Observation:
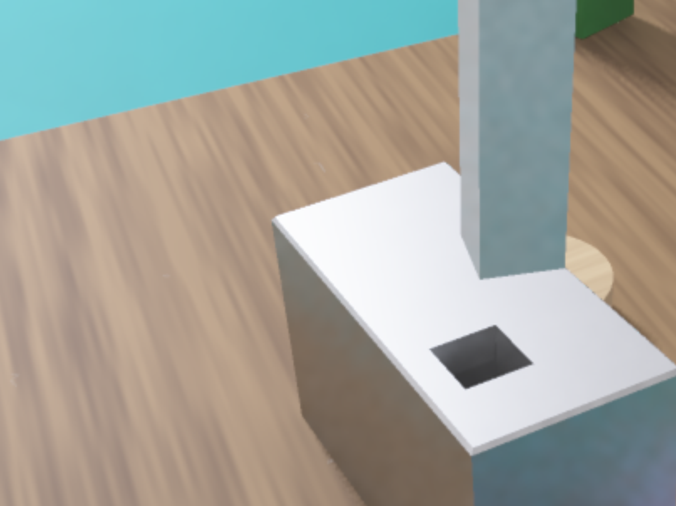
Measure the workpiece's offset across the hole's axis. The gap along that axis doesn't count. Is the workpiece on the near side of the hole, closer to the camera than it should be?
Yes
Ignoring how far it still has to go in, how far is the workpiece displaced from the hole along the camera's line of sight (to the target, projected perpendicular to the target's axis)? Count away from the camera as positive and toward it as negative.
-11.0 mm
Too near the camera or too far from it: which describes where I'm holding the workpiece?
Too near the camera.
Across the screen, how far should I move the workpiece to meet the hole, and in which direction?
5.4 mm to the left
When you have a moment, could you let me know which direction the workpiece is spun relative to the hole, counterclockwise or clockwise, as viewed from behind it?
Clockwise
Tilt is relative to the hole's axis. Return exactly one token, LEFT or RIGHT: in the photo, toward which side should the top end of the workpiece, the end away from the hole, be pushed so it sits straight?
LEFT
